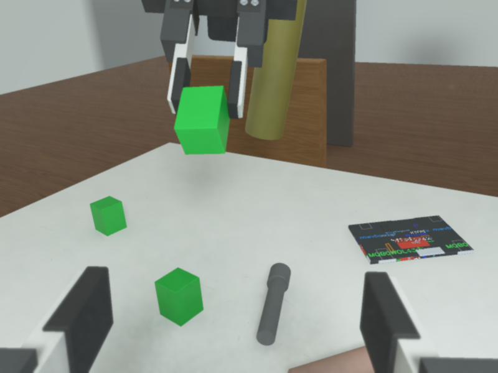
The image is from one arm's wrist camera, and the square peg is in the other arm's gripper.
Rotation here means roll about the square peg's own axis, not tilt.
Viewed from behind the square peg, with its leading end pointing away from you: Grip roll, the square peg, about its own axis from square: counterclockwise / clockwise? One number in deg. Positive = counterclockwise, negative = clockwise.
-8.2

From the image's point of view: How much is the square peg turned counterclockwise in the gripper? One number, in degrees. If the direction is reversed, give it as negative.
+8.2

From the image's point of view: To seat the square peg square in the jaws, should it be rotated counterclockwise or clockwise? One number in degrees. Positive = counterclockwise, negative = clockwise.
-8.2

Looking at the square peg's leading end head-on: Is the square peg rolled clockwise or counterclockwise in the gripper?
counterclockwise
